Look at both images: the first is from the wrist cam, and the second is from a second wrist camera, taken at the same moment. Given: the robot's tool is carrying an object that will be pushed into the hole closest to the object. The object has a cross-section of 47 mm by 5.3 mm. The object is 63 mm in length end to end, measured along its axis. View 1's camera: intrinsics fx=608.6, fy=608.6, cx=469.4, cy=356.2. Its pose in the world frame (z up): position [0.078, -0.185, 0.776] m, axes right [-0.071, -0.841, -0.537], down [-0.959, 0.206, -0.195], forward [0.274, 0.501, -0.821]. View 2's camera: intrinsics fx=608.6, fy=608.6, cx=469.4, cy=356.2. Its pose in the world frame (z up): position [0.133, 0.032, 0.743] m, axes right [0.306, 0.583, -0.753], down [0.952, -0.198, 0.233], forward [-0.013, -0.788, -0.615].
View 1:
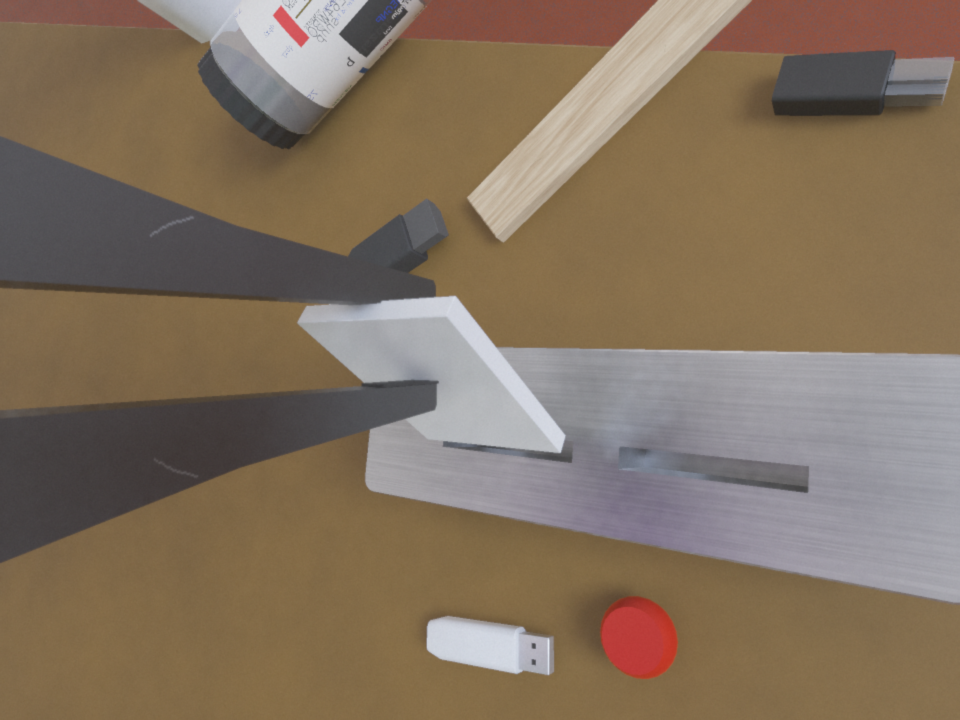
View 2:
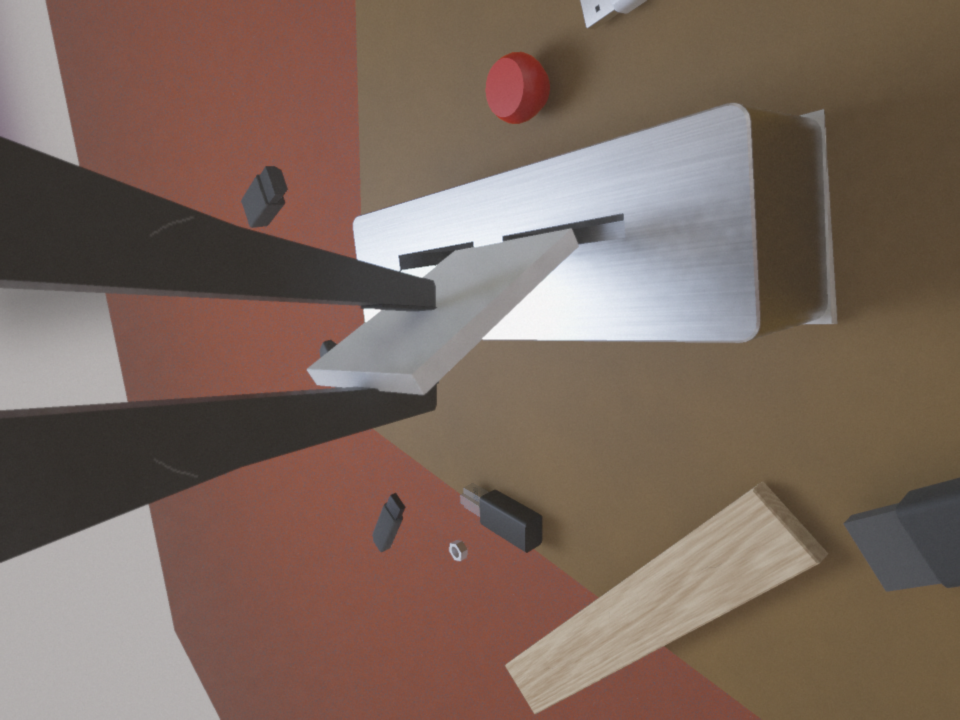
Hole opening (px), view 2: (557, 236)
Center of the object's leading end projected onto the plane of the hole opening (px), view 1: (516, 438)
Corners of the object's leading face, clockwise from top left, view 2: (455, 250), (571, 228), (579, 246), (463, 265)
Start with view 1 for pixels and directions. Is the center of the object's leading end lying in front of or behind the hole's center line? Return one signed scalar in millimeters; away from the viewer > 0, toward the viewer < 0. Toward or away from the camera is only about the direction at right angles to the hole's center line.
-5
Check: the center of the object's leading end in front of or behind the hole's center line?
In front
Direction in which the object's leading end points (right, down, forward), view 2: [0.61, -0.59, 0.53]
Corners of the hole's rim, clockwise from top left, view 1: (444, 427), (573, 441), (571, 463), (442, 446)
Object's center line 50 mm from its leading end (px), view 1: (399, 342)
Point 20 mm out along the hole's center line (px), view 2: (509, 239)
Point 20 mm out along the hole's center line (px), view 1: (470, 443)
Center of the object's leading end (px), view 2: (511, 248)
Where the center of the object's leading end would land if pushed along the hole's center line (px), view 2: (547, 245)
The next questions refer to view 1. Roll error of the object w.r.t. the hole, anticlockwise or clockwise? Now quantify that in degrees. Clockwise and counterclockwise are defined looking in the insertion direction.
0 degrees
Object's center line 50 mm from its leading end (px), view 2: (395, 349)
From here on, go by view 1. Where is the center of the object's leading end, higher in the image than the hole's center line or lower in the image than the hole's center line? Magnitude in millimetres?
Higher, 2 mm
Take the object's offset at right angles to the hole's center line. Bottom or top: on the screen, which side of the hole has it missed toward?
top
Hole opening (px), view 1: (503, 444)
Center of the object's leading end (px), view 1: (492, 437)
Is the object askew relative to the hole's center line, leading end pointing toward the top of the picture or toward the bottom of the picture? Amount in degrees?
Down, 27 degrees
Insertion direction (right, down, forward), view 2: [0.76, -0.16, 0.63]
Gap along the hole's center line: 15 mm
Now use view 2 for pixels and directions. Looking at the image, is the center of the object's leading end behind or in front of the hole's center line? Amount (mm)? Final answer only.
Behind, 4 mm
